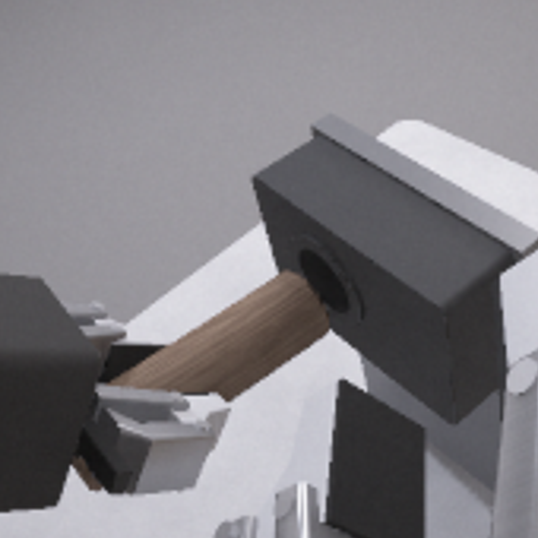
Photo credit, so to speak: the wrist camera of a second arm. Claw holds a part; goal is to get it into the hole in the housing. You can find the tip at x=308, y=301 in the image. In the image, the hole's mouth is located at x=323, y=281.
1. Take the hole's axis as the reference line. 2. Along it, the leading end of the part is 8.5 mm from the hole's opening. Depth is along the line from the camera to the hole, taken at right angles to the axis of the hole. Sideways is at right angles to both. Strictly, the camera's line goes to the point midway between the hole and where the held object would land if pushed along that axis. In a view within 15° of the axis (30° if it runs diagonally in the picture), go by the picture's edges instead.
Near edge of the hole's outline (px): x=335, y=273
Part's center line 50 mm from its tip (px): x=199, y=373
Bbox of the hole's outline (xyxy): [298, 248, 349, 313]
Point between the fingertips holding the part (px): x=185, y=389
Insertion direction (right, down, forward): [0.71, -0.49, 0.50]
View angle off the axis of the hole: 69 degrees
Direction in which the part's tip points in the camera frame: [0.71, -0.45, 0.54]
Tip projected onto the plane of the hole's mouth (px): x=325, y=288
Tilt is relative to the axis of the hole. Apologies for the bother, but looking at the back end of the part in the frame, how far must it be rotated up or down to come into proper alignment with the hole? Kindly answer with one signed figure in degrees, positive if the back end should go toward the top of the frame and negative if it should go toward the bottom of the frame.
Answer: -2°
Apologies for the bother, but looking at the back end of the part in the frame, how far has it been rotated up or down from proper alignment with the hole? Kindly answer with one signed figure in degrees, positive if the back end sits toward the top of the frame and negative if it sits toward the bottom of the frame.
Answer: +2°
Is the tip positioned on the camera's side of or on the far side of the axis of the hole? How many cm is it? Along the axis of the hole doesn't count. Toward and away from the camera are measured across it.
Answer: Hard to tell from this view: probably between 0.90 cm to the camera's side and 0.60 cm to the far side. I'd look again from closer, or from another side.
